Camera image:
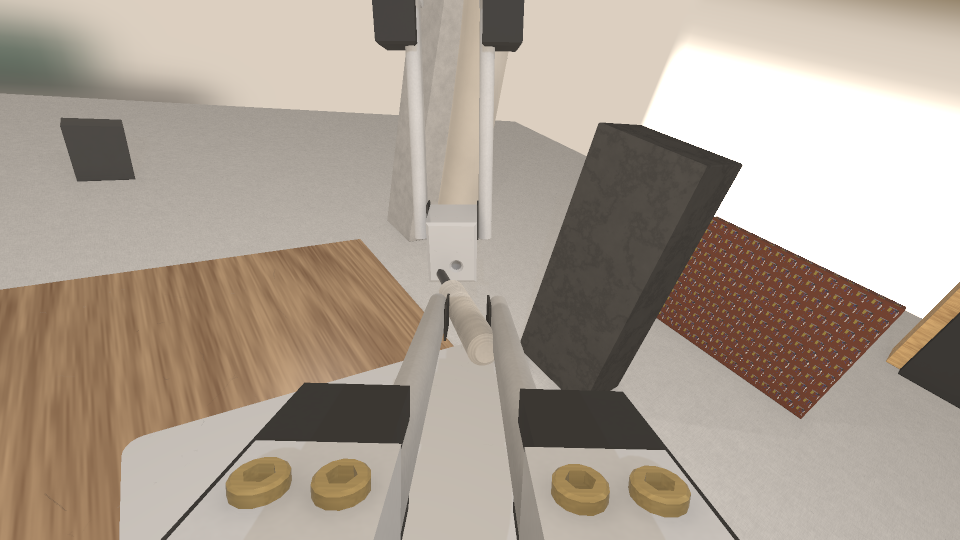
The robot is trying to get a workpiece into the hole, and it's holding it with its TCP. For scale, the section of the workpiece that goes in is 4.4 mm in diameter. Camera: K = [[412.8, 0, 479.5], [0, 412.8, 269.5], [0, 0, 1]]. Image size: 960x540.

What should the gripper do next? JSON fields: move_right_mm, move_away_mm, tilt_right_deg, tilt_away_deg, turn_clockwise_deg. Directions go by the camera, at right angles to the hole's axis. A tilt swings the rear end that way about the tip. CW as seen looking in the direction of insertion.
{"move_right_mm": 8.2, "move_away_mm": -2.8, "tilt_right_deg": -12, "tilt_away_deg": 14, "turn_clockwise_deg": 0}
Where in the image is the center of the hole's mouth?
(456, 266)
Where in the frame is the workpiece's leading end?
(438, 269)
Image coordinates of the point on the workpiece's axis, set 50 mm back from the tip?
(460, 308)
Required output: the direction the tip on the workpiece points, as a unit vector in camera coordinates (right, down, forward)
[-0.26, -0.29, 0.92]
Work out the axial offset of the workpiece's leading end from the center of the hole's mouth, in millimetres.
0.3 mm
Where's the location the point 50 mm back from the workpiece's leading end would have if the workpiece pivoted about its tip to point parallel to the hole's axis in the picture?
(428, 333)
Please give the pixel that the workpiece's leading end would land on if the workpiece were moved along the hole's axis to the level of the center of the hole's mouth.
(438, 269)
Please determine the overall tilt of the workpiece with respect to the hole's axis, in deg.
18.3°
